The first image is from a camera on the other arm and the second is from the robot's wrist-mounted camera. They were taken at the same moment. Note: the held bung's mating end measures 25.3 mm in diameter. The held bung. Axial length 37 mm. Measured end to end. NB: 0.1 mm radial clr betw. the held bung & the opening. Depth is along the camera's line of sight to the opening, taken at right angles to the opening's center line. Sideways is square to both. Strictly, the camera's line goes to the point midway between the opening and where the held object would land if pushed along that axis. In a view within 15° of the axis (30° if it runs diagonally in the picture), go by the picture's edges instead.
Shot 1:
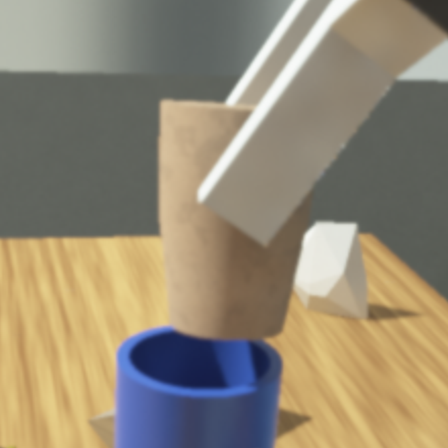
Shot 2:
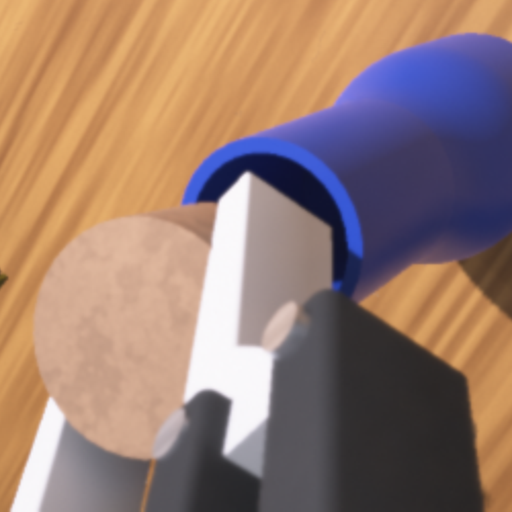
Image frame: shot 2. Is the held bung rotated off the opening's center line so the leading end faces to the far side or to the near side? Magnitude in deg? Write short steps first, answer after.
If it were straight, the held bung would be seen about 33° from end-on
It's seen about 24° from end-on
Its back end leans 33 - 24 = 9° to the near side, so its leading end points to the far side
Answer: Far side, 9°

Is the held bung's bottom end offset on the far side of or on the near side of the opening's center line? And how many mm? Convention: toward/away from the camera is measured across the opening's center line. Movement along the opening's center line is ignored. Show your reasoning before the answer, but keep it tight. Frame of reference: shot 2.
Shot 2: leading end at (261, 277), opening at (267, 239)
Shot 1: leading end at (226, 325), opening at (199, 357)
Let g be the gap along the axis, d the offset away from shot 2's camera, and s the offset downward in shot 2
s ≈ 4.3 mm
In shot 2 it looks 3.1 mm out along the axis: 0.53 g + 0.85 d - 0.02 s = 3.1
In shot 1 it looks 5.9 mm out along the axis: 0.9 g - 0.42 d - 0.09 s = 5.9
Solving: g = 6.8 mm, d = -0.5 mm
Answer: Near side, 0.5 mm

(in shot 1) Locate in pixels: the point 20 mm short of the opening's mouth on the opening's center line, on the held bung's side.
(206, 251)

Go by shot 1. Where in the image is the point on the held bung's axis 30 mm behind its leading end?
(239, 150)

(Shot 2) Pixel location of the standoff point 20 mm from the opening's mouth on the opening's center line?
(194, 277)

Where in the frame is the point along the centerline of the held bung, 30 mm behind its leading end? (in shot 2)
(167, 324)

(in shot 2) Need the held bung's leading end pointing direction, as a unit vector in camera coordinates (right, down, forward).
[0.28, 0.02, 0.96]

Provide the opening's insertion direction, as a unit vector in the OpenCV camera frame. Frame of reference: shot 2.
[0.40, -0.09, 0.91]

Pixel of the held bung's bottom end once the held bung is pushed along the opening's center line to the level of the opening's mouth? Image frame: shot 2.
(283, 264)

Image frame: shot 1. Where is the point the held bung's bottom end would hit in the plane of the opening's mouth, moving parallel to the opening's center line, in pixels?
(223, 360)
